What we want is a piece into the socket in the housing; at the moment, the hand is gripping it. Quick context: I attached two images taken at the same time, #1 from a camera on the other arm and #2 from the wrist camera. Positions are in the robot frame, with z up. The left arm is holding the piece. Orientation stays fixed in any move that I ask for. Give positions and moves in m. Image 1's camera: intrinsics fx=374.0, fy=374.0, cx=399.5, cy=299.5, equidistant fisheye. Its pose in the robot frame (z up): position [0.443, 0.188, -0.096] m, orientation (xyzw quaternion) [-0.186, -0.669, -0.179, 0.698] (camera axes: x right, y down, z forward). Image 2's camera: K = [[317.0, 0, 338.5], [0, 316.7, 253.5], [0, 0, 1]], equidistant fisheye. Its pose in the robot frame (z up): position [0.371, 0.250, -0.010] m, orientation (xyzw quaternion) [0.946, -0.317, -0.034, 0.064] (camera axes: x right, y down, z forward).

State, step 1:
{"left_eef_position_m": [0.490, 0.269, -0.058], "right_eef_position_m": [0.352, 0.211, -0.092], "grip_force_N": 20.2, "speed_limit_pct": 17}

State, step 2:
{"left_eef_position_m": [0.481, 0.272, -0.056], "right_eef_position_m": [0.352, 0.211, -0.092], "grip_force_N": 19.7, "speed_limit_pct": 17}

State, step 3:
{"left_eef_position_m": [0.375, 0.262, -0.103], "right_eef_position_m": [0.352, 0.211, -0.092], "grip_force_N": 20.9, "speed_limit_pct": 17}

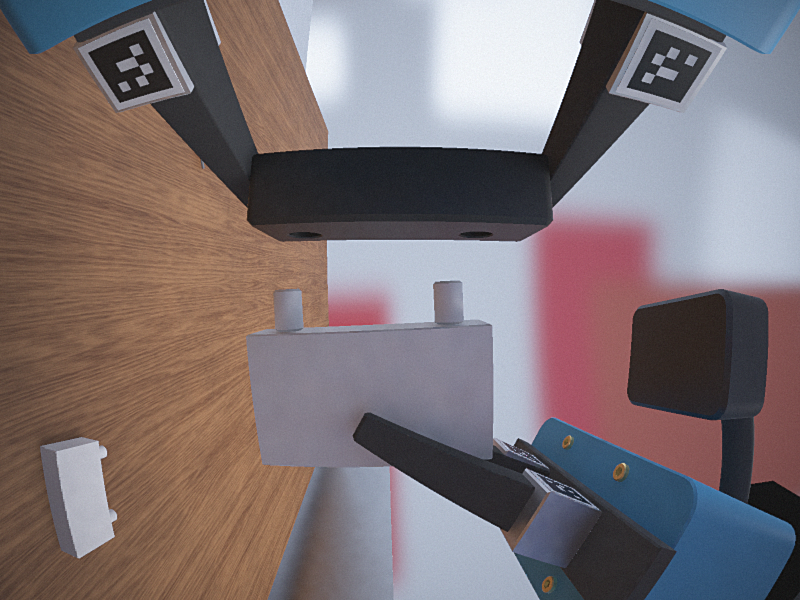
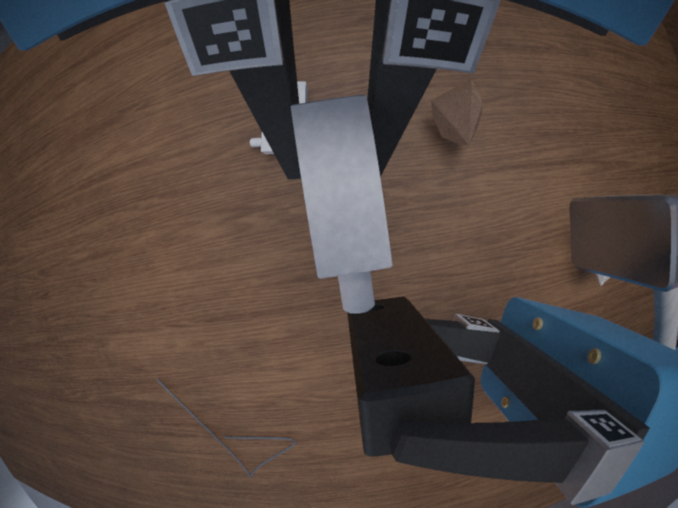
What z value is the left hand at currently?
-0.103

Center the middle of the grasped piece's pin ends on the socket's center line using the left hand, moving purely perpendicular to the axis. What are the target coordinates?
[0.381, 0.259, -0.097]

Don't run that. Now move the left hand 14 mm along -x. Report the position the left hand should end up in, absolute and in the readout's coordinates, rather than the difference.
[0.361, 0.262, -0.103]
